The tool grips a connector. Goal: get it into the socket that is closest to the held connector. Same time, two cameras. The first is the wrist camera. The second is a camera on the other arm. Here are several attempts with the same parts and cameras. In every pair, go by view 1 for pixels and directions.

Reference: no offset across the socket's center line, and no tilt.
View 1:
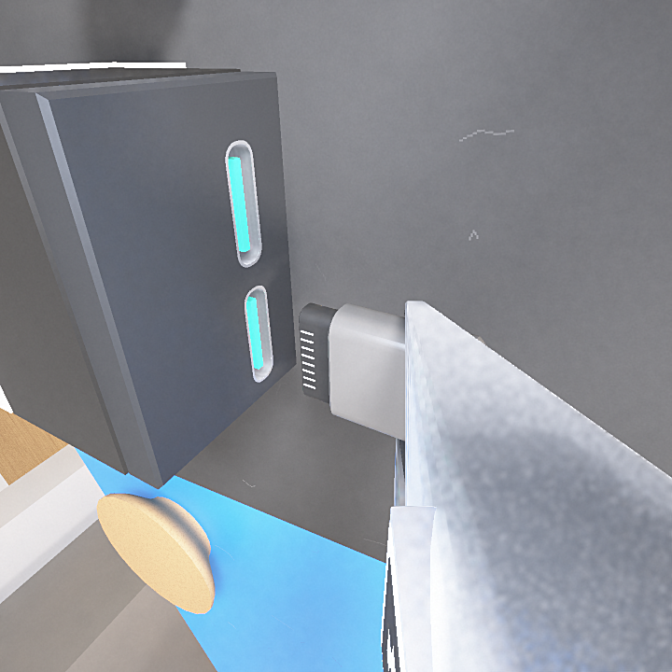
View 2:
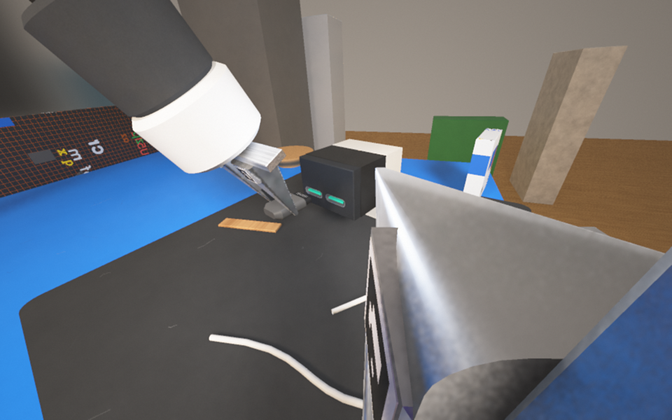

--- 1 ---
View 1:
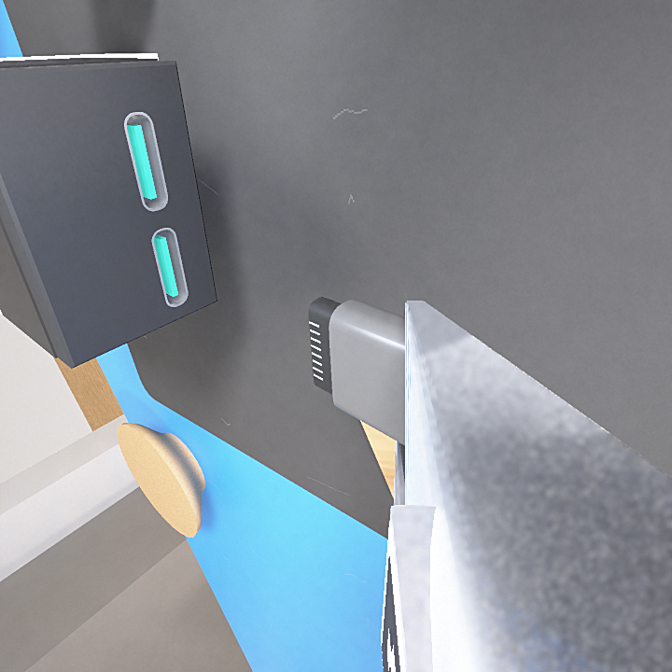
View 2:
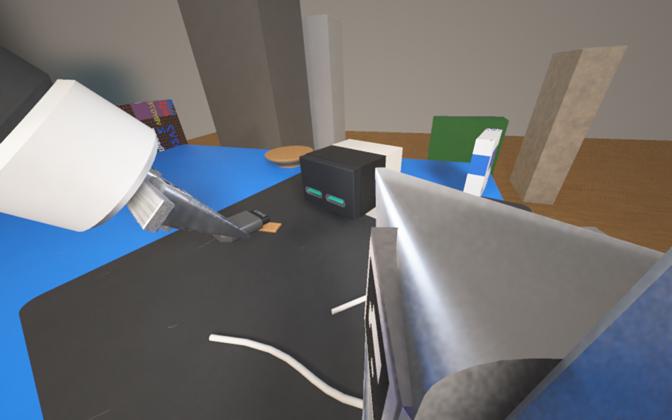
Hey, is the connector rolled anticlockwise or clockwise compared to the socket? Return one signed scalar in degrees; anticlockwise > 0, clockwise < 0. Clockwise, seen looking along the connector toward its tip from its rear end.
-1.1
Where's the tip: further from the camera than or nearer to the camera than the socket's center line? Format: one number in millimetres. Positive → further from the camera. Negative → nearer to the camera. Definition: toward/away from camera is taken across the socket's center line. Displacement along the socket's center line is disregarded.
2
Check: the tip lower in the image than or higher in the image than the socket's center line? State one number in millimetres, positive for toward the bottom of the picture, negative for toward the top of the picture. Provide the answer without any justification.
2
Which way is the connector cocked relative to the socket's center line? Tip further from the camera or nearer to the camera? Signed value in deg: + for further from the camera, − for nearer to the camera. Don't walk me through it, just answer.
4.6
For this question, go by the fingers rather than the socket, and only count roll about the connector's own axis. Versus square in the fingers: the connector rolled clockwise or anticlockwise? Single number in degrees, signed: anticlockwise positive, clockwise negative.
-0.4
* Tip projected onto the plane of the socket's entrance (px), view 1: (172, 275)
